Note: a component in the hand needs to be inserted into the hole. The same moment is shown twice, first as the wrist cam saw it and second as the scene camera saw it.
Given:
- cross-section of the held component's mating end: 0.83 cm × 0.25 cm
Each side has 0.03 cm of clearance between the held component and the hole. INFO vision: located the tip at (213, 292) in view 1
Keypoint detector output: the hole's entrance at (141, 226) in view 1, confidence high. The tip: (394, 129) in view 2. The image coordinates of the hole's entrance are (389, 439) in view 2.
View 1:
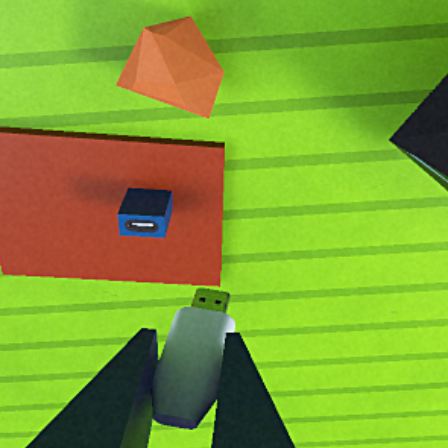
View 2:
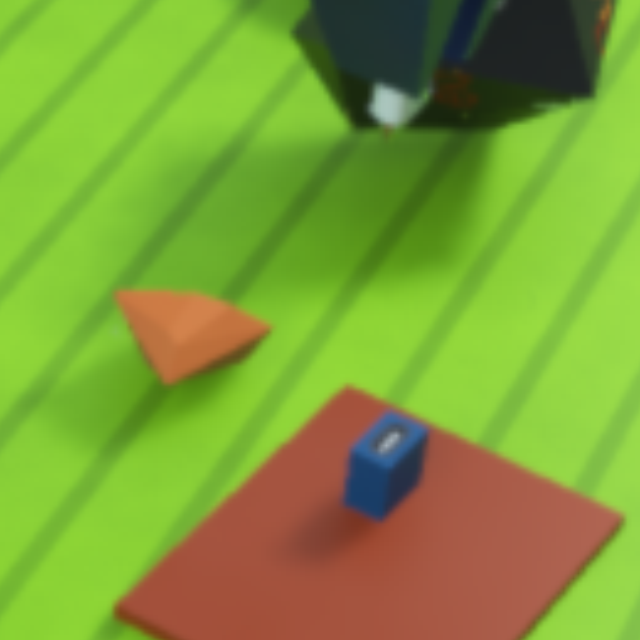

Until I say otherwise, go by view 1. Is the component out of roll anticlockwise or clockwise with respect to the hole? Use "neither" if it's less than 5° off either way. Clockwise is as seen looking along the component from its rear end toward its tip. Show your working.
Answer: Across its tip, its midline runs from (196, 289) to (231, 295)
Matched to the hole, that would run from (196, 289) to (231, 295)
So it's rolled about 0°
Answer: neither
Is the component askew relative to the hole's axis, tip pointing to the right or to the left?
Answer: right
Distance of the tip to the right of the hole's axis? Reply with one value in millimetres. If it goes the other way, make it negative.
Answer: 23.2
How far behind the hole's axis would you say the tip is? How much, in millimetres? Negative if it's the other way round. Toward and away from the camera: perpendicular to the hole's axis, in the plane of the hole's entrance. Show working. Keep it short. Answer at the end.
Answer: View 1: tip at (213, 292), hole at (141, 226)
View 2: tip at (394, 129), hole at (389, 439)
Let g be the gap along the axis, d the offset away from view 1's camera, and s the offset to the right in view 1
s ≈ 23.2 mm
In view 1 it looks 10.0 mm out along the axis: 0.68 g + 0.73 d - 0.07 s = 10.0
In view 2 it looks 58.4 mm out along the axis: 0.76 g - 0.39 d + 0.51 s = 58.4
Solving: g = 47.0 mm, d = -27.8 mm
Answer: -27.8
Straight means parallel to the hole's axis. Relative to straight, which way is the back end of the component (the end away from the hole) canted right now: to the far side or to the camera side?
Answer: Far side
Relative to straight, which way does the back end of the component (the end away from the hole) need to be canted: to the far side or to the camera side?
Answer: Camera side
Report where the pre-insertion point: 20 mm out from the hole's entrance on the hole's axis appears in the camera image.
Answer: (126, 270)
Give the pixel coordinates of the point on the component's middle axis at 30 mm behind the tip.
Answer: (175, 421)
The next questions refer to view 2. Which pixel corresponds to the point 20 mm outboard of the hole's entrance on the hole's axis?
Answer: (402, 358)
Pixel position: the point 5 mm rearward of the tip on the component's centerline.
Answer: (398, 110)
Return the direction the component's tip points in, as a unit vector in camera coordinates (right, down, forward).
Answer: [-0.09, 0.63, 0.77]
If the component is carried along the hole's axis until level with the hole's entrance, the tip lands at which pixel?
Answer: (367, 321)
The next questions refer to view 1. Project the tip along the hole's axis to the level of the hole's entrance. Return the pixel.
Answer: (231, 176)
